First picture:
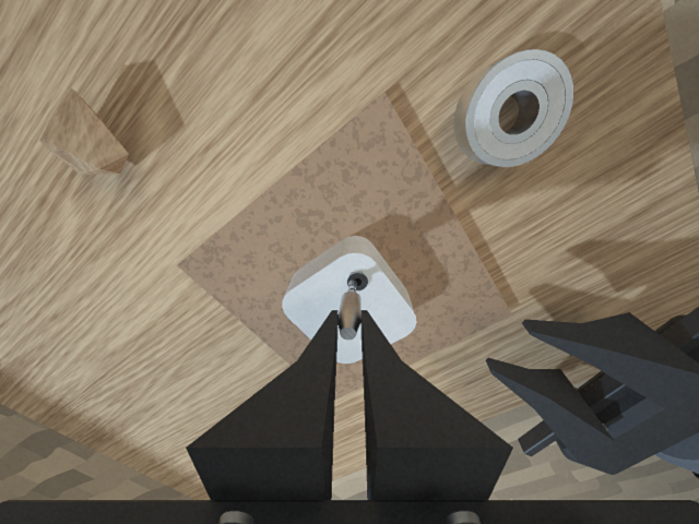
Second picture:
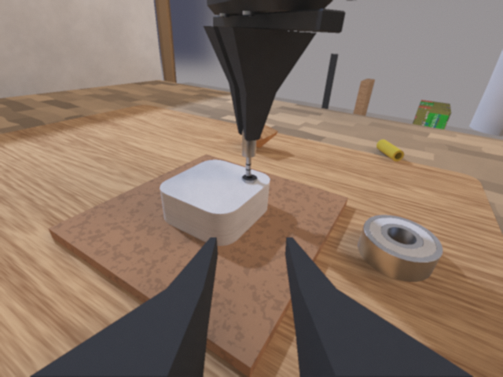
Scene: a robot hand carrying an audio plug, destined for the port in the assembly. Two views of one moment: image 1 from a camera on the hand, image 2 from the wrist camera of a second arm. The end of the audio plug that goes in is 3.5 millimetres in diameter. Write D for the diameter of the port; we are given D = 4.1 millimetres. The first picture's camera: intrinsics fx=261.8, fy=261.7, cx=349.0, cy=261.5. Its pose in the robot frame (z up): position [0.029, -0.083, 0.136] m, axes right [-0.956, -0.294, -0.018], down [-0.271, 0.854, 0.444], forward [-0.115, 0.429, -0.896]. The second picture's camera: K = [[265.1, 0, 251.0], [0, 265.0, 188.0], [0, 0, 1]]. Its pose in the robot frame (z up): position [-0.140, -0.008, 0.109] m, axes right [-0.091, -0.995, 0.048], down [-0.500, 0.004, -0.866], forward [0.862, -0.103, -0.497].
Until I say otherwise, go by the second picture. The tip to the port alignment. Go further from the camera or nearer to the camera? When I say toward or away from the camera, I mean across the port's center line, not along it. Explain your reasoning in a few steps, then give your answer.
The second picture: tip at x=248, y=175, port at x=249, y=177
The first picture: tip at x=352, y=282, port at x=357, y=282
Let g be the gap along the axis, d the offset away from the second picture's camera, and s the offset to the right in the second picture
s ≈ -1.0 mm
In the second picture it looks 1.1 mm out along the axis: 0.89 g + 0.46 d = 1.1
In the first picture it looks -2.2 mm across the axis (right is positive): -0.91 d + 0.42 s = -2.2
Solving: g = 0.2 mm, d = 2.0 mm
So: nearer
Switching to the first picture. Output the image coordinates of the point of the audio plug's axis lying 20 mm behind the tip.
x=350, y=308
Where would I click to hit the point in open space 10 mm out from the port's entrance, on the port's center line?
x=357, y=294
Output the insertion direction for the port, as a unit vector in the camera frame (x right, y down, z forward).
[0.02, -0.44, 0.90]
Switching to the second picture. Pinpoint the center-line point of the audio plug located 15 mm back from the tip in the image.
x=248, y=153
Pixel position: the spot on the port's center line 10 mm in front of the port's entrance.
x=250, y=163
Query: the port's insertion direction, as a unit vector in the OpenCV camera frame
[-0.05, 0.87, 0.50]
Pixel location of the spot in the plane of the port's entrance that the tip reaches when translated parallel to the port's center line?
x=248, y=175
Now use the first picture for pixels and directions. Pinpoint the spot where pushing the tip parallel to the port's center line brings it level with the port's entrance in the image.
x=352, y=282
